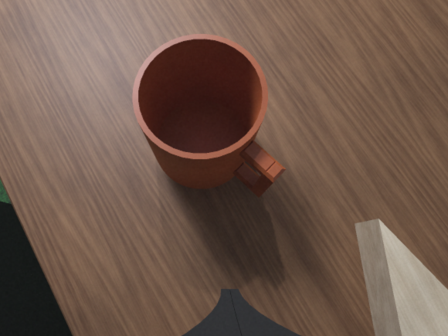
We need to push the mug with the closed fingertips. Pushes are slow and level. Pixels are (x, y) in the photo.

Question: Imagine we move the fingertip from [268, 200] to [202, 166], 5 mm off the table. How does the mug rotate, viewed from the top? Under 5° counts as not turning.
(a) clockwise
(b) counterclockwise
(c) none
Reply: a
